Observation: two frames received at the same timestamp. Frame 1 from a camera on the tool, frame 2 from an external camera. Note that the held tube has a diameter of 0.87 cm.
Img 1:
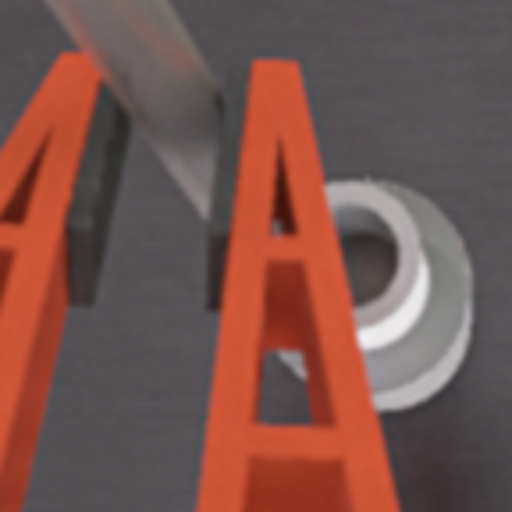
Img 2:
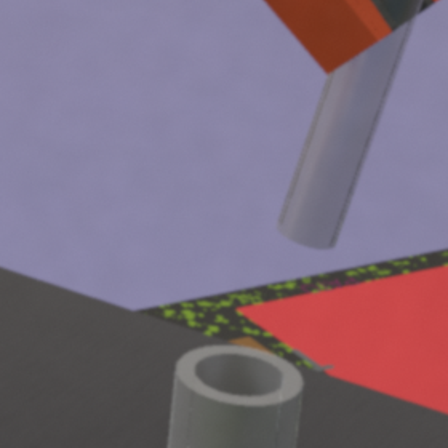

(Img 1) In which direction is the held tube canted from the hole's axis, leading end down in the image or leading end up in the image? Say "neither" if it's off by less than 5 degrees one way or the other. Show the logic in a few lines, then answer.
Leading end at (246, 208)
50 mm back along its center line: (136, 41)
If it were straight, that would be at (184, 136)
The difference has a component of 97.3 px up in the image
At about 11.13 px/mm, that's 97.3 / 11.13 = 8.7 mm
Its back end leans asin(8.7 / 50) = 10° that way, so its leading end points down in the image
Answer: down

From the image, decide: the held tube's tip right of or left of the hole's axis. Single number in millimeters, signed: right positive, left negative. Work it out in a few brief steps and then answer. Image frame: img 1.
Leading end at (246, 208), hole at (347, 256)
Gap along the axis ≈ 19.0 mm
Pushed straight in, it lands at (262, 228)
Its miss has a component of 85.4 px left
Scale that way ≈ 8.21 px/mm
Offset = 85.4 / 8.21 = 10.4 mm
Answer: -10.4

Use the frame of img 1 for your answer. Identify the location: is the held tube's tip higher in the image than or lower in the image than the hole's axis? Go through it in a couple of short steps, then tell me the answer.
Leading end at (246, 208), hole at (347, 256)
Gap along the axis ≈ 19.0 mm
Pushed straight in, it lands at (262, 228)
Its miss has a component of 28.0 px up in the image
Scale that way ≈ 8.33 px/mm
Offset = 28.0 / 8.33 = 3.4 mm
Answer: higher

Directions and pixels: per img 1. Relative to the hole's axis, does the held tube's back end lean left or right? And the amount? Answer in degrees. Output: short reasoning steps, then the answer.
Leading end at (246, 208)
50 mm back along its center line: (136, 41)
If it were straight, that would be at (184, 136)
The difference has a component of 53.8 px left
At about 11.19 px/mm, that's 53.8 / 11.19 = 4.8 mm
Its back end leans asin(4.8 / 50) = 6° that way, so its leading end points right
Answer: left, 6 degrees
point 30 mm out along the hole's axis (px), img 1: (331, 226)
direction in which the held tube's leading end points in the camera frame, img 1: [0.13, 0.46, 0.88]
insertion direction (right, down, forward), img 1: [0.04, 0.30, 0.95]
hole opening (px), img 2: (239, 374)
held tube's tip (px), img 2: (305, 234)
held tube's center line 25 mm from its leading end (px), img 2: (361, 74)
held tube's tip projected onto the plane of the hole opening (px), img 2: (291, 354)

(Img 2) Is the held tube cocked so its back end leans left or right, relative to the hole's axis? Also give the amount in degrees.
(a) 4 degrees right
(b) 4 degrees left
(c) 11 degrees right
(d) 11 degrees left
c

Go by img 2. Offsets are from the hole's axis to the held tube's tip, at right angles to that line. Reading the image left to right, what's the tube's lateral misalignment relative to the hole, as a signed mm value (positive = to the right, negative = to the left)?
+7.0 mm

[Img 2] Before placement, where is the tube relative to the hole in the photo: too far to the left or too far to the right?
It's too far to the right.
